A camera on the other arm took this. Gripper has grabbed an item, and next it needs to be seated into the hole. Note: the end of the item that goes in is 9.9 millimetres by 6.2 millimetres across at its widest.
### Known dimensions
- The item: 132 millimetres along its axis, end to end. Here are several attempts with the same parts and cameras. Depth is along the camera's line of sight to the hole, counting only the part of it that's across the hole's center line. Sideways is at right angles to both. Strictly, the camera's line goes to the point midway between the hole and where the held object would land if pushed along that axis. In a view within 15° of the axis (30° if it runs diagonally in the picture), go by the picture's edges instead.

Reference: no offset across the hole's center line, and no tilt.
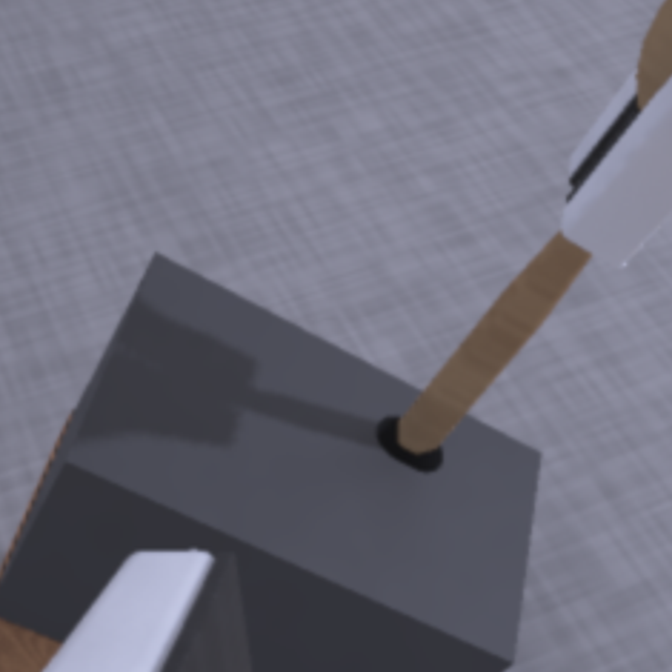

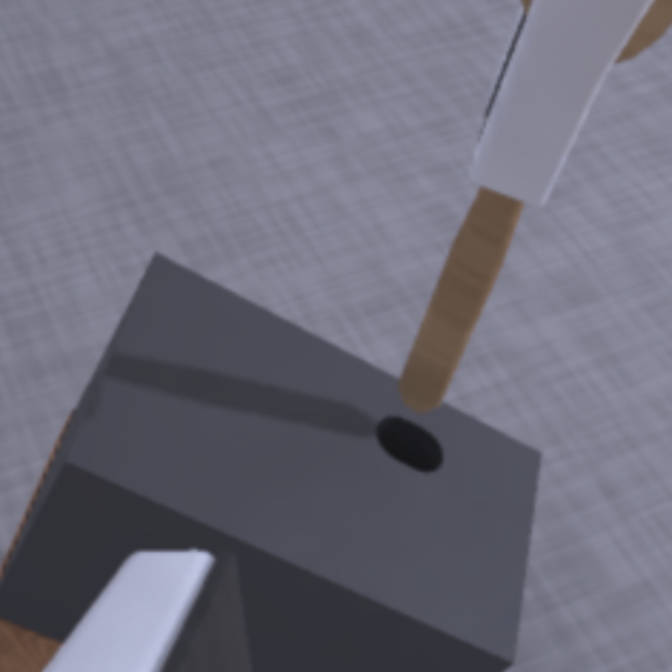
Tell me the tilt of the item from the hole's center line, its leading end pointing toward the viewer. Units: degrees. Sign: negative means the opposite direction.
-10.4

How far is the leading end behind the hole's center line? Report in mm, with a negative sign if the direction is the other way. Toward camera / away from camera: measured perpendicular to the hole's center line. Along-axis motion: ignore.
0.0

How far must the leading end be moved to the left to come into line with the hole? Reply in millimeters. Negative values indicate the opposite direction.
-4.5

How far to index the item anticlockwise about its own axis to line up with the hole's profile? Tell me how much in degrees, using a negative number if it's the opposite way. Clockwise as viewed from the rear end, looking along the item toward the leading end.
16.2

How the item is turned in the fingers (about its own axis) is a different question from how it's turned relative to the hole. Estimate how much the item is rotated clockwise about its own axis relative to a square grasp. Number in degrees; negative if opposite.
16.2
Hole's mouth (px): [410, 444]
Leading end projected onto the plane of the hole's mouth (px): [393, 430]
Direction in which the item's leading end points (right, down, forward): [-0.32, 0.47, 0.83]

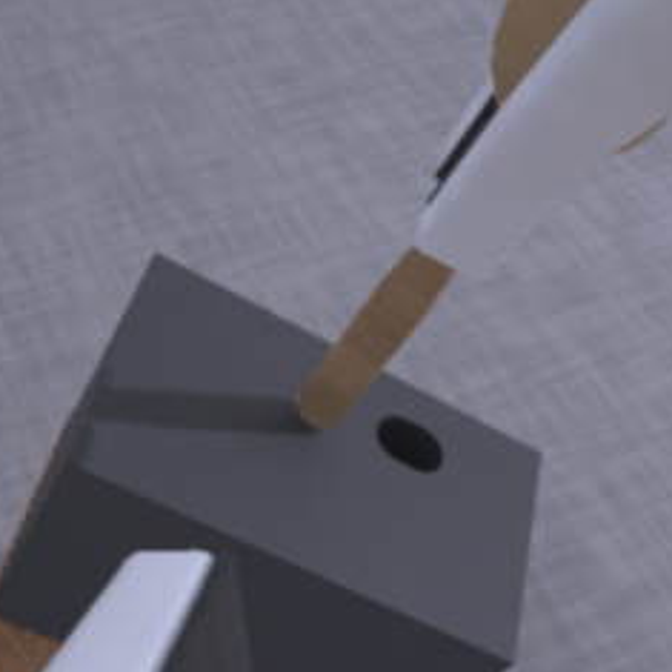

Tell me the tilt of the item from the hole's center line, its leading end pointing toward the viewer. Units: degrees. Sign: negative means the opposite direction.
-10.1

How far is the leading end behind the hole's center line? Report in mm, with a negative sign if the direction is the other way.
-12.2

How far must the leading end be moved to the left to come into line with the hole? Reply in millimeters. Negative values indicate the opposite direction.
-19.4

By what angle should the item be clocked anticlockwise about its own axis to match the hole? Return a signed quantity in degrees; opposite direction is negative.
14.9

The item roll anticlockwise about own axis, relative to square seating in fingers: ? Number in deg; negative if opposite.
-14.9
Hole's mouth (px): [410, 444]
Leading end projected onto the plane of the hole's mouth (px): [311, 417]
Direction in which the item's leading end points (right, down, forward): [-0.48, 0.35, 0.80]

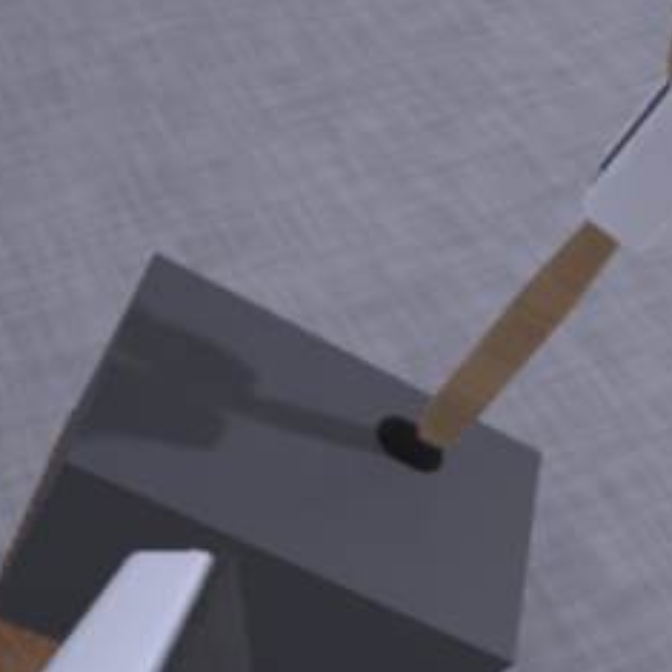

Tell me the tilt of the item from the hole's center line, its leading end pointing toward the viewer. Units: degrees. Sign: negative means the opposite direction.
0.0

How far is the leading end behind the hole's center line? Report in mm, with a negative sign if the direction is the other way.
-0.4

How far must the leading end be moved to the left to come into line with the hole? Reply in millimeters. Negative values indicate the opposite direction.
2.5

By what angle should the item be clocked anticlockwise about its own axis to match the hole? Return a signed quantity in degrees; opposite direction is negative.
0.0

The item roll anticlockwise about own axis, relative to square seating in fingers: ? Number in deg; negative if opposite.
11.2
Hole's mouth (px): [410, 444]
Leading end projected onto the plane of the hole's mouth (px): [418, 452]
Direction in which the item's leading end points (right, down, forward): [-0.53, 0.48, 0.70]

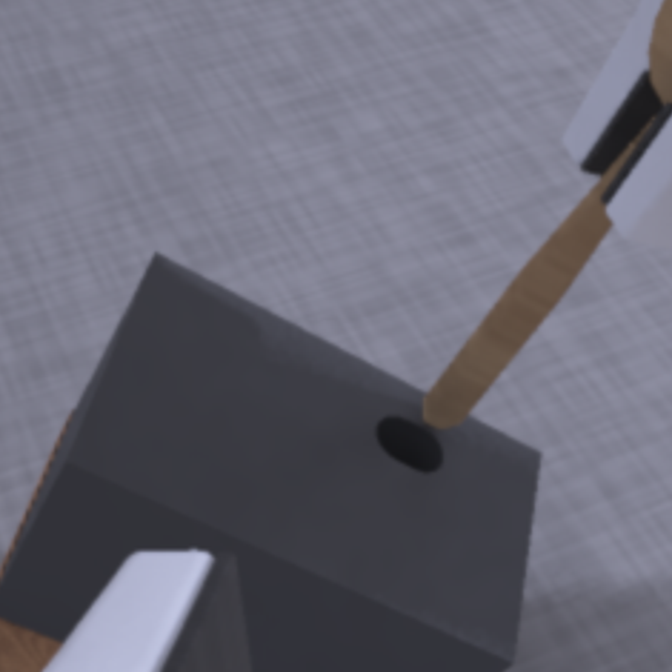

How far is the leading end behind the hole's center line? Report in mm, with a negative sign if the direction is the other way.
10.8

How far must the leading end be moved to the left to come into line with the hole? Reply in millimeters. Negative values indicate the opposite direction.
0.8

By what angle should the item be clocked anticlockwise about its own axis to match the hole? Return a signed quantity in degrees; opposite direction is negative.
-1.0

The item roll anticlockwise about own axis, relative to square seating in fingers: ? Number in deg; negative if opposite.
-29.0
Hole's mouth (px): [410, 444]
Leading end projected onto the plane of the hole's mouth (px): [434, 420]
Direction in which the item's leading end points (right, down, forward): [-0.51, 0.49, 0.71]

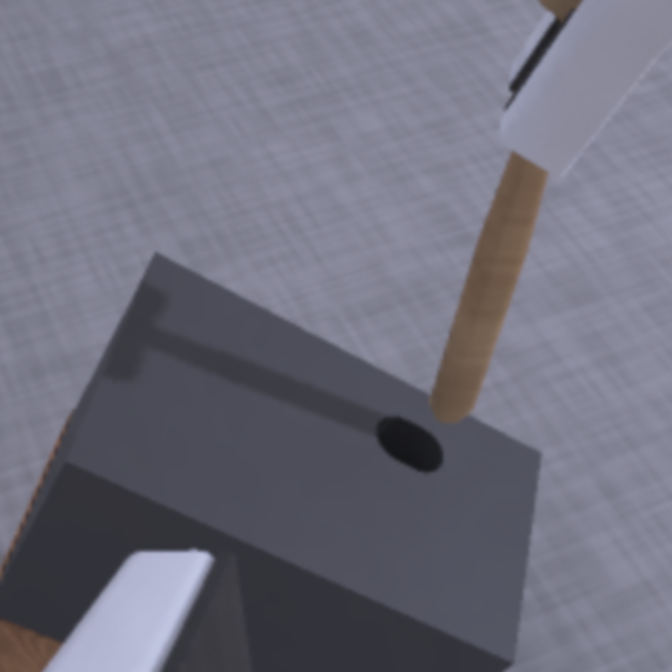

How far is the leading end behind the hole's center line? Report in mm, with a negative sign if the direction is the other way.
4.0

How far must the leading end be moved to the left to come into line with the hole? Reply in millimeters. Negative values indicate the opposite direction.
2.3

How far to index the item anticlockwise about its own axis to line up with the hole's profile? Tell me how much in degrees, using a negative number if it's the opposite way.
-21.9

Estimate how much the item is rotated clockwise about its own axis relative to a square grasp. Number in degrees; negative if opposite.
-22.1
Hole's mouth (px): [410, 444]
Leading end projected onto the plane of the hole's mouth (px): [426, 441]
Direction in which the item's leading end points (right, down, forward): [-0.27, 0.60, 0.75]
